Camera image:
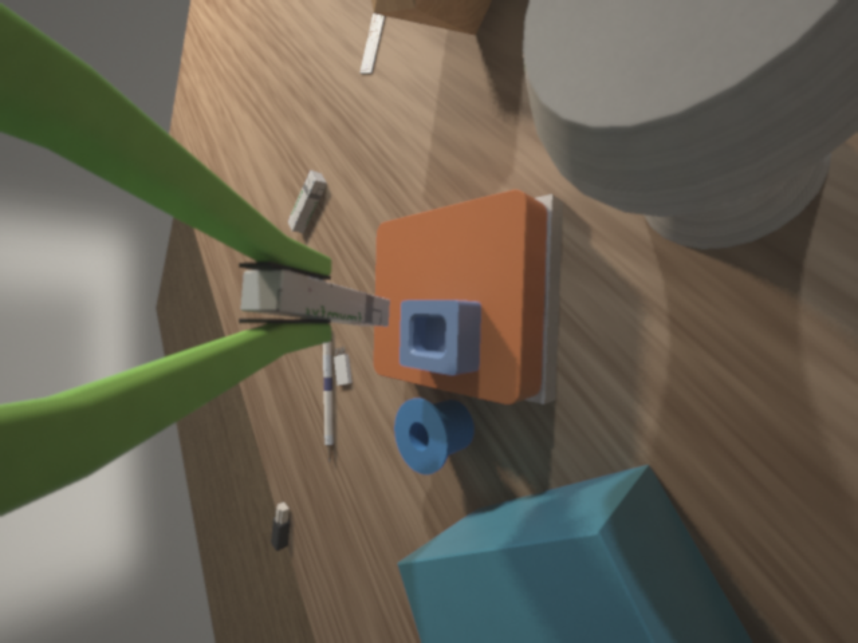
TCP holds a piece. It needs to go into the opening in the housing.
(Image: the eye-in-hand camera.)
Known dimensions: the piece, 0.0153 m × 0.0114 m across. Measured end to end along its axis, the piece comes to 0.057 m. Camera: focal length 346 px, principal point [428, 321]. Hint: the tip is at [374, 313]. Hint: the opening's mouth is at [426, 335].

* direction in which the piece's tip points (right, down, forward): [0.40, 0.09, 0.91]
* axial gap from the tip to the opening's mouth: 21 mm
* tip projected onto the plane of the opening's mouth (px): [409, 313]
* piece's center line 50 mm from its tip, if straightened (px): [249, 310]
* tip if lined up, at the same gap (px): [391, 336]
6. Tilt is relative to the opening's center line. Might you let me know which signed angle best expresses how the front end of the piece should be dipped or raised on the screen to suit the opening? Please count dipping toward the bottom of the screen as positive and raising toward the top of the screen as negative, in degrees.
-5°
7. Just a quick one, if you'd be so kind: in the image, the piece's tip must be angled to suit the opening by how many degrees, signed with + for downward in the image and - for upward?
-5°
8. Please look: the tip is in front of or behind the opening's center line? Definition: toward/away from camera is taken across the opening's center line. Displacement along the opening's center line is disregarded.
behind
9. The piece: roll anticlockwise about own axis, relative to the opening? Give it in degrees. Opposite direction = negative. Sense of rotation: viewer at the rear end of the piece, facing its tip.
2
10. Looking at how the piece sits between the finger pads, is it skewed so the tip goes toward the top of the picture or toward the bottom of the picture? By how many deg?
down, 5°
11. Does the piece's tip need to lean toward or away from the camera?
It needs to lean toward the camera.
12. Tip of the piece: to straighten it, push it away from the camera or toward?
Toward
